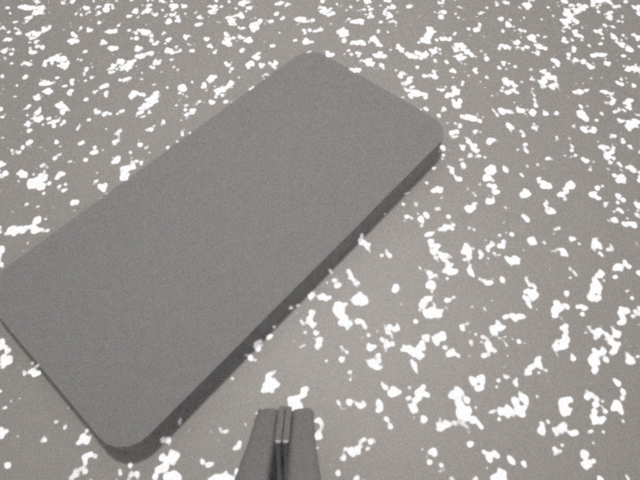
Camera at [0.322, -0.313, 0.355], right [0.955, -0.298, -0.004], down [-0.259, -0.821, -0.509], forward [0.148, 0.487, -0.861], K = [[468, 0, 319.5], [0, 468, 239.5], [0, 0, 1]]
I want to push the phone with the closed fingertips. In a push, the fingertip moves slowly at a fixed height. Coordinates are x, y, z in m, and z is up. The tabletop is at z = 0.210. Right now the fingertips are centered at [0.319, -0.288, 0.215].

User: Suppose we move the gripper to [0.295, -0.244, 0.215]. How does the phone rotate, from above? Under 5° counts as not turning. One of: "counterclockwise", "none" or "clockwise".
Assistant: clockwise
